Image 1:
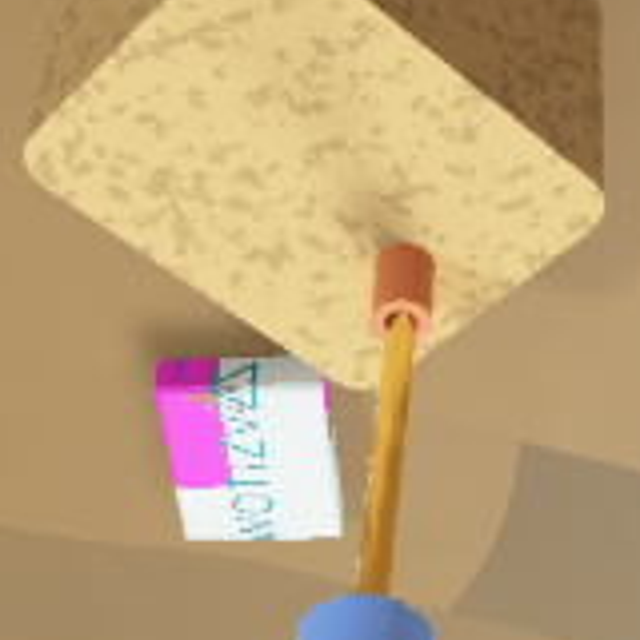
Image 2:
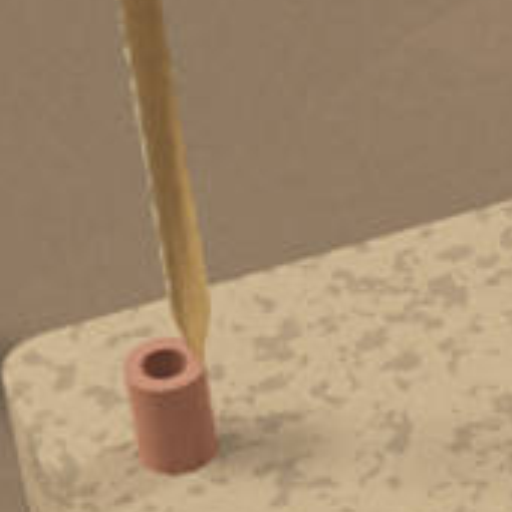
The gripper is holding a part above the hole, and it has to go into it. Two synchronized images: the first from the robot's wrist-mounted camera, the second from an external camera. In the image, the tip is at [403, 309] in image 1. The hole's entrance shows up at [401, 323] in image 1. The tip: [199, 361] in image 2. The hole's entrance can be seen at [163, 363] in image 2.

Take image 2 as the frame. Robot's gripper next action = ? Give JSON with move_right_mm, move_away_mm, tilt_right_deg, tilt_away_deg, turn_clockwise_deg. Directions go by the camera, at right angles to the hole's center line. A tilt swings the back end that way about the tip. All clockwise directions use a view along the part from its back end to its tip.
{"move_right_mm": -2.4, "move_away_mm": 2.1, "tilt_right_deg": 0, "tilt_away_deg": -3, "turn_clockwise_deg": 0}
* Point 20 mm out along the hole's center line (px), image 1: [392, 483]
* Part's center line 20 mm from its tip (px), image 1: [385, 474]
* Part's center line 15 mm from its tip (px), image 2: [169, 183]
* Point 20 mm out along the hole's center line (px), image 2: [124, 134]
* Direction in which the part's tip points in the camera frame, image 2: [0.05, 0.72, 0.69]
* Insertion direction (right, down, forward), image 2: [0.04, 0.69, 0.72]
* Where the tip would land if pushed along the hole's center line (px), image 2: [202, 377]
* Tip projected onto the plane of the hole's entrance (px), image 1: [404, 298]
